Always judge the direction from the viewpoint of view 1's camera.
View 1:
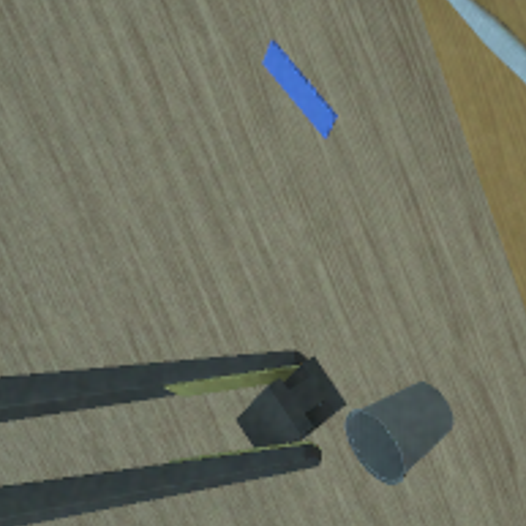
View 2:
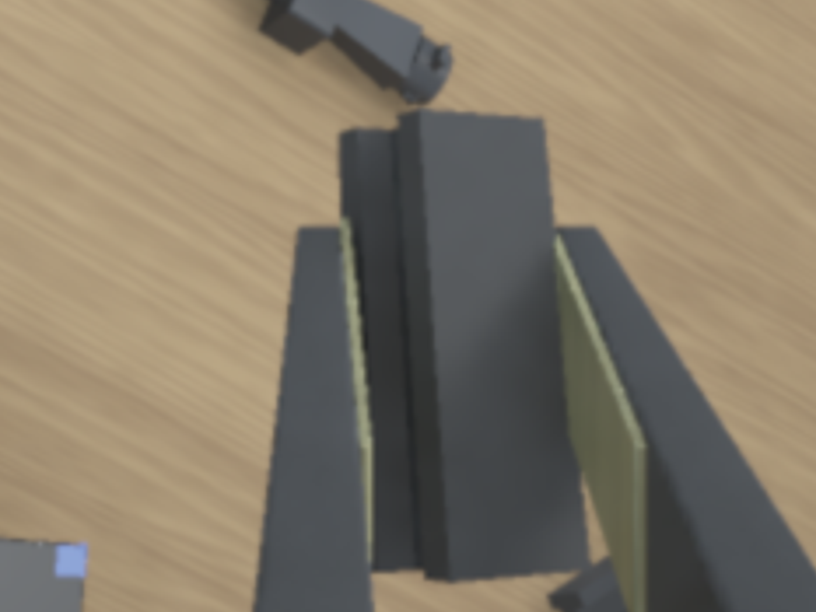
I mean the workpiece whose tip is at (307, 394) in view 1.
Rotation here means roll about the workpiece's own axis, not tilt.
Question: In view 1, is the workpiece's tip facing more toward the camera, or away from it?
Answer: Toward
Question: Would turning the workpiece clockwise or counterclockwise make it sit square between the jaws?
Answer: Clockwise
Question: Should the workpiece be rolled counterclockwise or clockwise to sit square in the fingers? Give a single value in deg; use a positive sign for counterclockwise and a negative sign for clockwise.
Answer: -30
